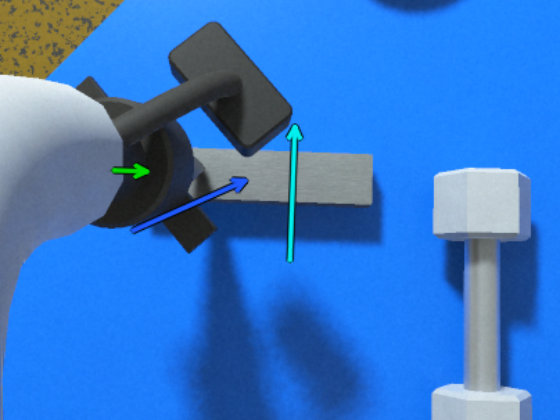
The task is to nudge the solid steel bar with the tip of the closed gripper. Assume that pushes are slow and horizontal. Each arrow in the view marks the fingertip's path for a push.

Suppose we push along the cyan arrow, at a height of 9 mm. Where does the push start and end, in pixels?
From [289, 260] to [295, 126]

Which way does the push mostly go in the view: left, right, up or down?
up

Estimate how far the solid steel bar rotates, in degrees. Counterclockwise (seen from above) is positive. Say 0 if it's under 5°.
39
